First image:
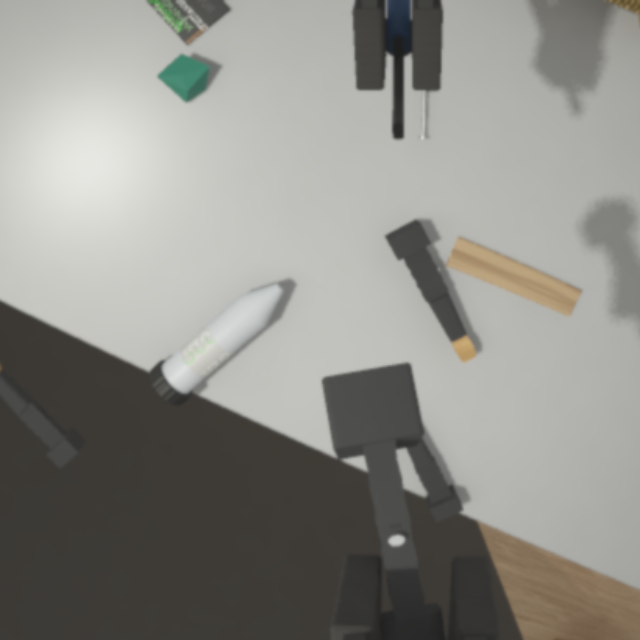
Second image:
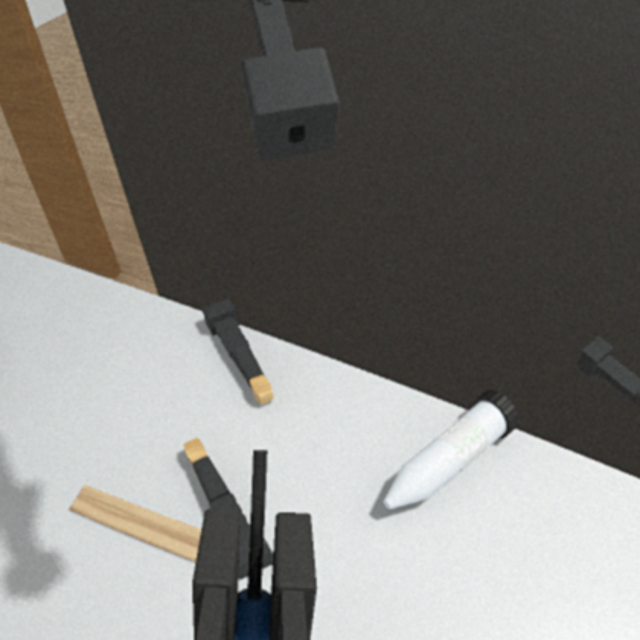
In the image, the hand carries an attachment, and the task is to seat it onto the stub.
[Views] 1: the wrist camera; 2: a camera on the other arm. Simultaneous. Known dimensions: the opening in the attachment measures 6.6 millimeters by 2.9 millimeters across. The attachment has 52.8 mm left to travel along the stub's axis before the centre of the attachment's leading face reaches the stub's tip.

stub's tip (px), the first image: (398, 131)
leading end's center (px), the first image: (366, 381)
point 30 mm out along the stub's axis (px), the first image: (396, 265)
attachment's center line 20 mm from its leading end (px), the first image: (388, 501)
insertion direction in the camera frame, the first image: [0.02, -0.99, 0.17]
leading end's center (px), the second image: (296, 134)
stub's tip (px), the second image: (260, 450)
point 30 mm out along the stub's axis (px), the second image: (266, 268)
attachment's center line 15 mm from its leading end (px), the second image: (279, 63)
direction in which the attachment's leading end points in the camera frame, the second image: [0.16, 0.98, -0.08]
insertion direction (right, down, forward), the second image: [-0.04, 1.00, -0.05]
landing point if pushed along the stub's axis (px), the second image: (290, 453)
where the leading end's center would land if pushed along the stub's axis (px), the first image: (374, 118)
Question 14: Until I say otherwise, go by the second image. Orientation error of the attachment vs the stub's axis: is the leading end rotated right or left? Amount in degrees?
12° right
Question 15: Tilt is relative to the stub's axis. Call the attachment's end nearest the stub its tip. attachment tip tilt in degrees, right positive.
12
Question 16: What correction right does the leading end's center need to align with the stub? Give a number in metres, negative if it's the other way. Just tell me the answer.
-0.0047
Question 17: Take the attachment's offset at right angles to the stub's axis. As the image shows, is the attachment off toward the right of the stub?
Yes
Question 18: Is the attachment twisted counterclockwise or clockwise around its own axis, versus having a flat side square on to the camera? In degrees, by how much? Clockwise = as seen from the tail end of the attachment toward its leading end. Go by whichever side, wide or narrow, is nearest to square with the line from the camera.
6° counterclockwise
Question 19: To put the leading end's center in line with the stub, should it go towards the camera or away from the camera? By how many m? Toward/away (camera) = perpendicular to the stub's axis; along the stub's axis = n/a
0.0044 m away
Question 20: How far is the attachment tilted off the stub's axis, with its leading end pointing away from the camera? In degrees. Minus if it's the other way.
-1
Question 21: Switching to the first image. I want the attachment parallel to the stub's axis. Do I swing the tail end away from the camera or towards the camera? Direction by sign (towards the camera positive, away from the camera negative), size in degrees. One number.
1
